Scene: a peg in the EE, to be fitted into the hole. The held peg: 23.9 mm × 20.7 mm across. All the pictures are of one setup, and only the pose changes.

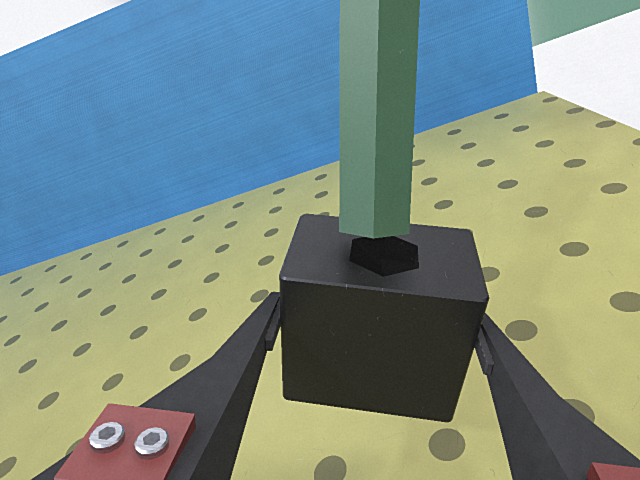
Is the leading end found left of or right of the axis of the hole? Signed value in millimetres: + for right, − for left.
-3.9

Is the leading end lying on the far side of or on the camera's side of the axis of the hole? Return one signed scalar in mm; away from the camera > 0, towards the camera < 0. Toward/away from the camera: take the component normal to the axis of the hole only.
2.6

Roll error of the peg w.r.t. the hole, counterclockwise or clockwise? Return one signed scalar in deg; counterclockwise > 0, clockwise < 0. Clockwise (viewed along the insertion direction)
0
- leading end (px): (374, 228)
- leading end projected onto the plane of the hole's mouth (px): (372, 246)
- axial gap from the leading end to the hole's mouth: 7.1 mm

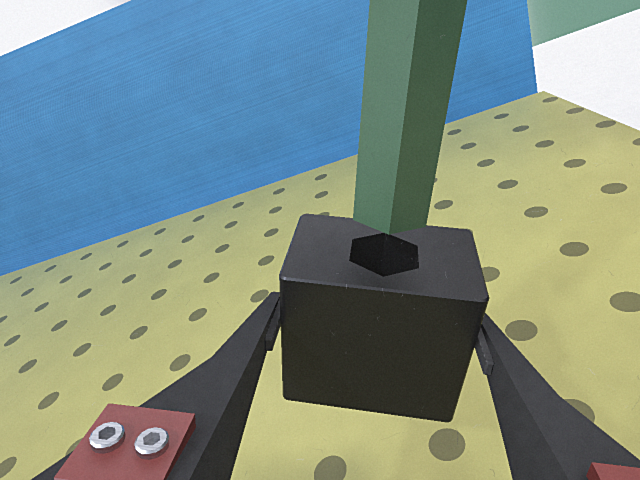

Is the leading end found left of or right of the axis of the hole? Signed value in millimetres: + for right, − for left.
0.0

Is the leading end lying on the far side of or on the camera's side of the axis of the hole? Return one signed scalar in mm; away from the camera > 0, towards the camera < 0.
0.0

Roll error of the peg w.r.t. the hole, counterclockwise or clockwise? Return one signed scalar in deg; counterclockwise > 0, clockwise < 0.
0
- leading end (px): (389, 212)
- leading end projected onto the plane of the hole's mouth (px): (384, 253)
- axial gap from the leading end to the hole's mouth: 14.4 mm
